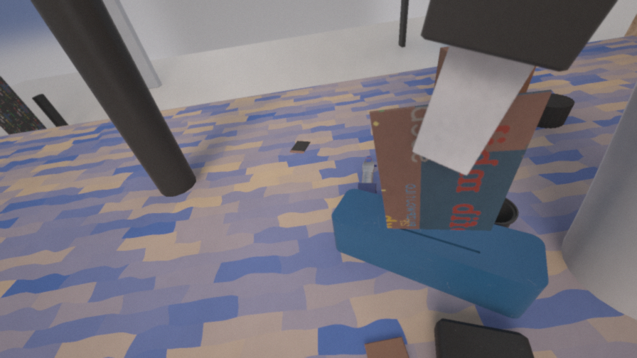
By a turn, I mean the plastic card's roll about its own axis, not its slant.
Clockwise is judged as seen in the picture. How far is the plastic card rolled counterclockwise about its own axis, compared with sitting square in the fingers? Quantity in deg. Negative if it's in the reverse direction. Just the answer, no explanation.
26.4
